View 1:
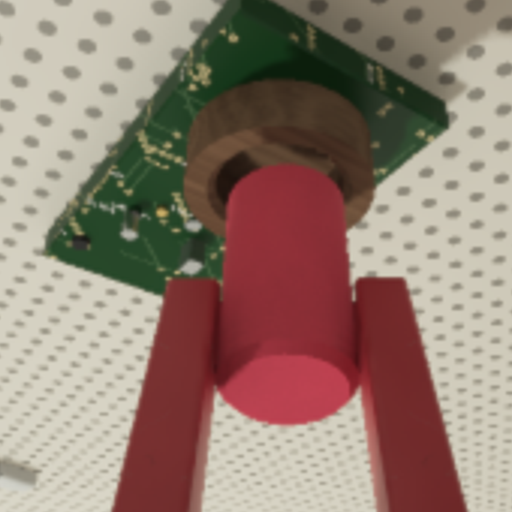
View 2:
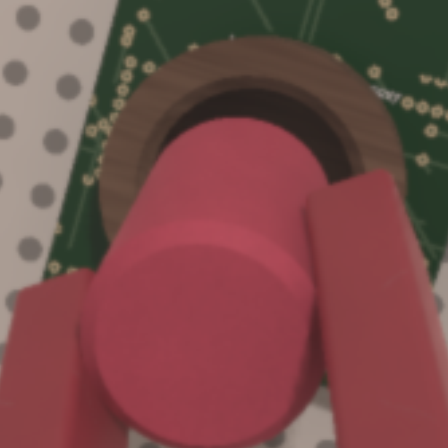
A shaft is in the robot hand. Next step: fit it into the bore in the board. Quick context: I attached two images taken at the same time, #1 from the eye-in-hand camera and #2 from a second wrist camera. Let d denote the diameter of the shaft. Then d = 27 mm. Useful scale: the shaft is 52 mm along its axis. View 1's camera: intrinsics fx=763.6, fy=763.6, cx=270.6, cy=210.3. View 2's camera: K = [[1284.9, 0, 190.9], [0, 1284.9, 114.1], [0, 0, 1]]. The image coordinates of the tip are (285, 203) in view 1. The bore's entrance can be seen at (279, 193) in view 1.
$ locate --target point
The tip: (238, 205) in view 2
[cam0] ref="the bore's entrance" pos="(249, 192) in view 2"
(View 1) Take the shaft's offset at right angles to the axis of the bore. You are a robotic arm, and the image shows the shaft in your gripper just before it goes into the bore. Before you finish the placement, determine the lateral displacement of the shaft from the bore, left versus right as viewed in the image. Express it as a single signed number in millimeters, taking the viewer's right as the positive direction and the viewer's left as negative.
+1.5 mm
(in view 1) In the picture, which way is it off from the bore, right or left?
right
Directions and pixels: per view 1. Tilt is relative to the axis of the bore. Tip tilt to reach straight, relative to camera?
8.7° toward the camera.
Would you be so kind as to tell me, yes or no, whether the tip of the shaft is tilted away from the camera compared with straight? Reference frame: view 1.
Yes
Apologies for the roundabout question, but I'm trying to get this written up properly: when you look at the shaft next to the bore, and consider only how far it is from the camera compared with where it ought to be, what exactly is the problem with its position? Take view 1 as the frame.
It's too close to the camera
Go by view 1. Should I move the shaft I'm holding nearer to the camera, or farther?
I should move it farther.
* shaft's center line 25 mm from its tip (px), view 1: (286, 283)
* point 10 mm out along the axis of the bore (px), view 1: (279, 227)
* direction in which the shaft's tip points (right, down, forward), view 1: [0.01, -0.68, 0.73]
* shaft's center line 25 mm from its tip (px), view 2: (223, 262)
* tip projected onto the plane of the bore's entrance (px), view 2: (241, 201)
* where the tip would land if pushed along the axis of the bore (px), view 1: (285, 191)
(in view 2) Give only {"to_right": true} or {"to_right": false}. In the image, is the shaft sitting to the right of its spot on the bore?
{"to_right": false}
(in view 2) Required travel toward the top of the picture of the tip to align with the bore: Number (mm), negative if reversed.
1.3
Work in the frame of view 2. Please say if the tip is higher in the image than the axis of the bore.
no
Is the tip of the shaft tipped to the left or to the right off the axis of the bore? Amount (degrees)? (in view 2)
3.0° left
